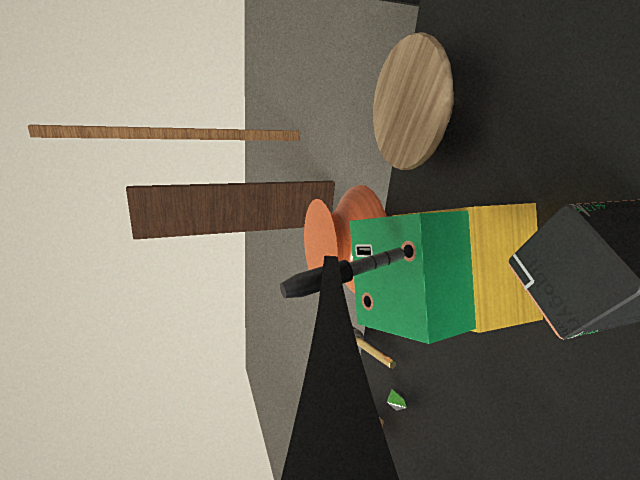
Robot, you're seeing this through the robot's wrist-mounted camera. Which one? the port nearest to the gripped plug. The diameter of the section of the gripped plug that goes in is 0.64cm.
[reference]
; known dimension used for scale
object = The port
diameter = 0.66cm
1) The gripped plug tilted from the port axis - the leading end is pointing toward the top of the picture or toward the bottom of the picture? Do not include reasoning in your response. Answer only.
Up

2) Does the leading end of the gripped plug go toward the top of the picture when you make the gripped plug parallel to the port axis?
No

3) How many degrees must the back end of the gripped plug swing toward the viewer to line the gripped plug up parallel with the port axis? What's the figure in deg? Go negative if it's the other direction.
+7.4

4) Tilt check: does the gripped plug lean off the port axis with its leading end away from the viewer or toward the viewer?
Toward

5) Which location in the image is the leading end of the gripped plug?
(401, 253)

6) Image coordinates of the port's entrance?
(408, 251)

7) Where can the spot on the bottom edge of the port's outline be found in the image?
(409, 258)

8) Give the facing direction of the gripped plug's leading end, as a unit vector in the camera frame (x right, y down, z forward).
[0.88, -0.23, 0.42]

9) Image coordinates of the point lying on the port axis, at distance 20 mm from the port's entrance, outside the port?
(376, 255)

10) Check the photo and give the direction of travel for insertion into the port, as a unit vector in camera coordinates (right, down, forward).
[0.85, -0.08, 0.53]

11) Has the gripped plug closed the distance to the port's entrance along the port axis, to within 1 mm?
No

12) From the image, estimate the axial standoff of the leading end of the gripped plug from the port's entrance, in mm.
4.9 mm

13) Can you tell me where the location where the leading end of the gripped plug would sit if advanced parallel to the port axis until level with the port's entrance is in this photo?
(409, 252)
